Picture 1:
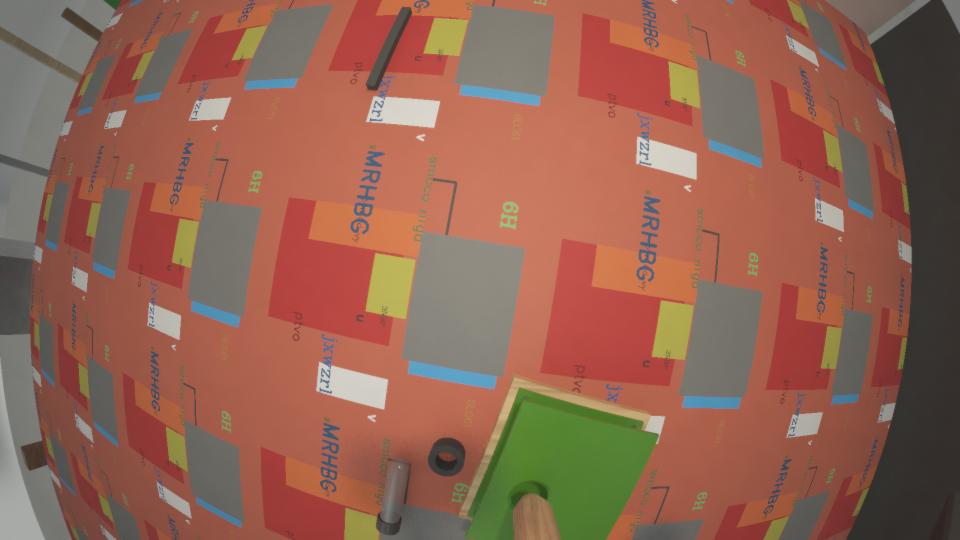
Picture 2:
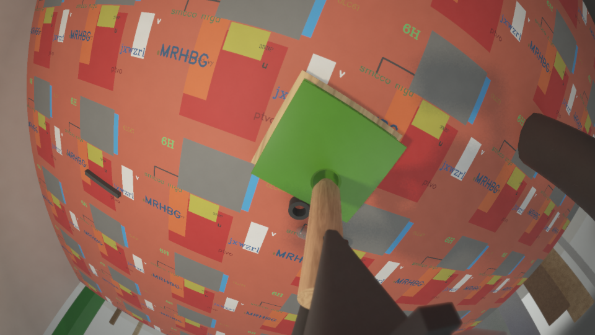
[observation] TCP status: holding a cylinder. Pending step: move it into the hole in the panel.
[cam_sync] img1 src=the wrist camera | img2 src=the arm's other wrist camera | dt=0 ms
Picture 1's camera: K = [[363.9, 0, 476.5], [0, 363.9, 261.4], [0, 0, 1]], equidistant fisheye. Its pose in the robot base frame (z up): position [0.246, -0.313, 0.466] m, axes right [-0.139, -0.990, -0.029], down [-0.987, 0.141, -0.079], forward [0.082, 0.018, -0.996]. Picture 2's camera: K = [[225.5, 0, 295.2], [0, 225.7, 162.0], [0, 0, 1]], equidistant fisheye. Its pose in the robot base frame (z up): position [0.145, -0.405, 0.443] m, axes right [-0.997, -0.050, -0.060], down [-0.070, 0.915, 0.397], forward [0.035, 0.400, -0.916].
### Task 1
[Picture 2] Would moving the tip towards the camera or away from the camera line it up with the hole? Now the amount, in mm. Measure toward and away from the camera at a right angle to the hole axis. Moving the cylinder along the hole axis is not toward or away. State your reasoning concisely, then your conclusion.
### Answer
Picture 2: tip at (326, 185), hole at (325, 182)
Picture 1: tip at (530, 502), hole at (529, 498)
Let g be the gap along the axis, d the offset away from picture 2's camera, and s the offset to the right in picture 2
s ≈ -0.1 mm
In picture 2 it looks 2.0 mm out along the axis: 0.48 g + 0.88 d = 2.0
In picture 1 it looks 0.0 mm across the axis (right is positive): -0.99 d + 0.16 s = 0.0
Solving: g = 4.2 mm, d = 0.0 mm
Answer: 0.0 mm
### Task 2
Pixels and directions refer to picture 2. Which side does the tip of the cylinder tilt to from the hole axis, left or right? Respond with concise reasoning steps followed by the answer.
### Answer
Tip at (326, 185)
50 mm back along its center line: (325, 226)
If it were straight, that would be at (330, 225)
The difference has a component of 5.9 px left
At about 1.68 px/mm, that's 5.9 / 1.68 = 3.5 mm
Its tail end leans asin(3.5 / 50) = 4° that way, so its tip points right
Answer: right
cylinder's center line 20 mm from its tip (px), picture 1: (534, 520)
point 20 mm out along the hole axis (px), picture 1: (533, 518)
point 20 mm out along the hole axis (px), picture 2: (327, 195)
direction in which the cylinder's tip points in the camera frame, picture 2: [0.13, -0.40, 0.91]
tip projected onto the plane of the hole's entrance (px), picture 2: (325, 182)
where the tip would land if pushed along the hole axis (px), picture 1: (529, 498)
